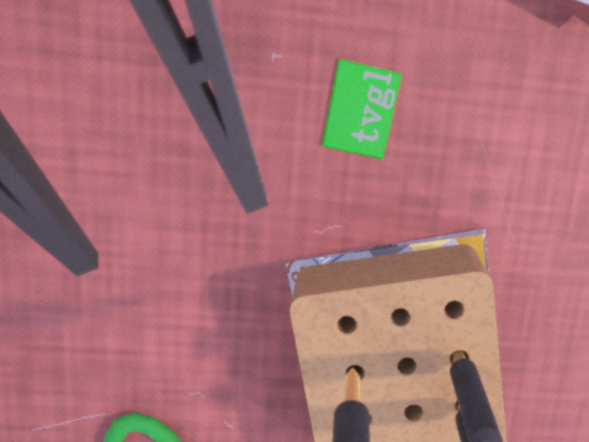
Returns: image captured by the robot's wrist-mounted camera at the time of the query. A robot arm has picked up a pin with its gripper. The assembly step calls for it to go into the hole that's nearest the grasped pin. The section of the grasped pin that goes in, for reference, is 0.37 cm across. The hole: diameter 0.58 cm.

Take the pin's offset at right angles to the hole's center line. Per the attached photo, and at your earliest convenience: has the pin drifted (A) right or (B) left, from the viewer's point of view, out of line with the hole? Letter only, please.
A
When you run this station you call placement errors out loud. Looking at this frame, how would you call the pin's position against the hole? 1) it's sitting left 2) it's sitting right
2
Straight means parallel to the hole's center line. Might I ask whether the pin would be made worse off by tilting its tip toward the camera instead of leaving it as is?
Yes
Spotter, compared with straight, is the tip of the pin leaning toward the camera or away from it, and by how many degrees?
Toward the camera, 2°
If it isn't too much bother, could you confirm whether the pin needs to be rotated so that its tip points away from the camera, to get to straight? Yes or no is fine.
Yes
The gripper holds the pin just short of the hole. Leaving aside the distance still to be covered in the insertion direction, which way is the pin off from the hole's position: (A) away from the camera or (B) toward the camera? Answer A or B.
B
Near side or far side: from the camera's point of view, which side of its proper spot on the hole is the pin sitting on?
Near side
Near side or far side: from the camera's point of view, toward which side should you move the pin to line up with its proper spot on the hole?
Far side
